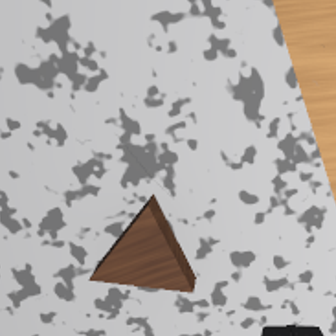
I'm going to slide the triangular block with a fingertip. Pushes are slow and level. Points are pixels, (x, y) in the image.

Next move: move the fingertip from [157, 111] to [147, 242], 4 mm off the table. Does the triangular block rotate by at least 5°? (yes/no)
no
